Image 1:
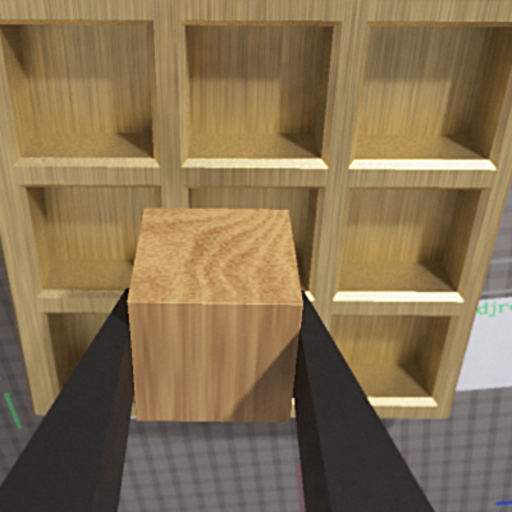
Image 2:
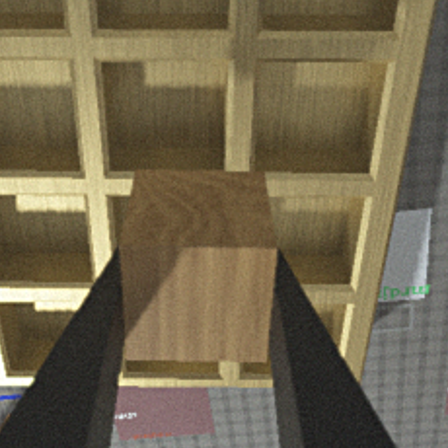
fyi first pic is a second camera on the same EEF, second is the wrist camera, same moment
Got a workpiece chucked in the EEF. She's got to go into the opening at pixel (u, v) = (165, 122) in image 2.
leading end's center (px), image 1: (215, 265)
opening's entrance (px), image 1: (251, 245)
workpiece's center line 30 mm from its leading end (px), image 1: (214, 348)
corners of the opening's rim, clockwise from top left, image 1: (187, 190), (319, 191), (309, 295), (190, 294)
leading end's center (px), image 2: (198, 223)
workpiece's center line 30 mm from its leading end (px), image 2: (197, 293)
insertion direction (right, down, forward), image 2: [0.01, -0.51, 0.86]
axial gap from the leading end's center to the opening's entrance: 33.2 mm
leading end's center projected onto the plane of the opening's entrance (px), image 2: (199, 166)
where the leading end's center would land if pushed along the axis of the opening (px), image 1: (216, 200)

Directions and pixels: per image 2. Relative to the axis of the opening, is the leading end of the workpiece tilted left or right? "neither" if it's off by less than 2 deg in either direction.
neither

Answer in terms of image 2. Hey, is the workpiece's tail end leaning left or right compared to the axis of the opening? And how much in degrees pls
0 deg

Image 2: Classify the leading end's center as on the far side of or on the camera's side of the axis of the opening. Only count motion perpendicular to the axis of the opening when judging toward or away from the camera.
far side

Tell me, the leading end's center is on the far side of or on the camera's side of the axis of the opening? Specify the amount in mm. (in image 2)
far side, 15.4 mm

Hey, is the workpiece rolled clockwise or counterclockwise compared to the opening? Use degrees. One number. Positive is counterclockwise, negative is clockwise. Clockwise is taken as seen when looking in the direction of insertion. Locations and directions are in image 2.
-1
